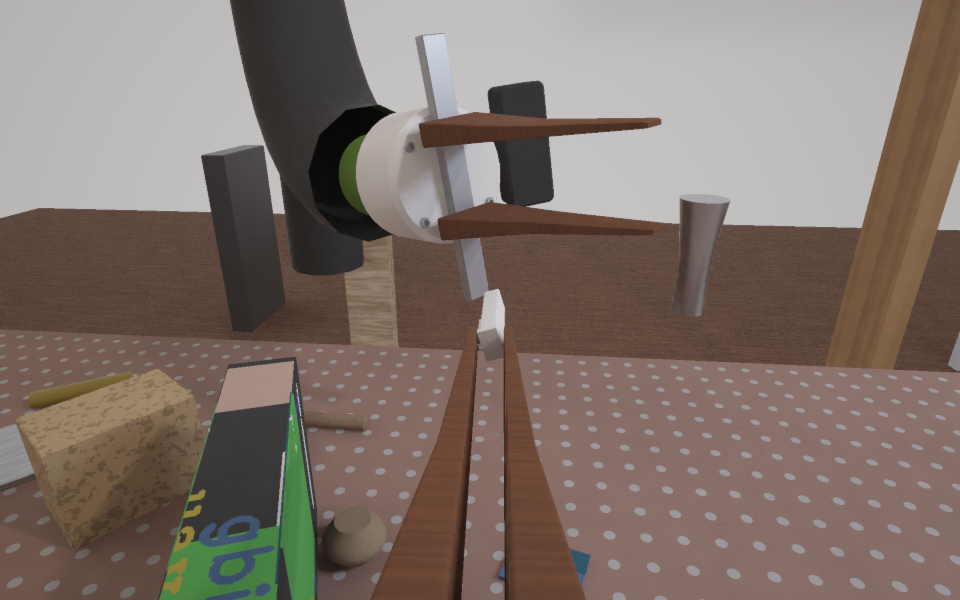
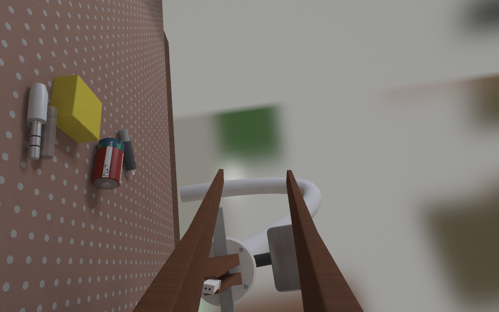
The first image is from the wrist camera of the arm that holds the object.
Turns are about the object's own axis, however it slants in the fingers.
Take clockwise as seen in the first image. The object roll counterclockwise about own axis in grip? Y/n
yes
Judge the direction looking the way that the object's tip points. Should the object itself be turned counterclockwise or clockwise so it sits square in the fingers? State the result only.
clockwise
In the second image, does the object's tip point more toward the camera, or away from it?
toward
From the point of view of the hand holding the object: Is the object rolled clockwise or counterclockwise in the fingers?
counterclockwise
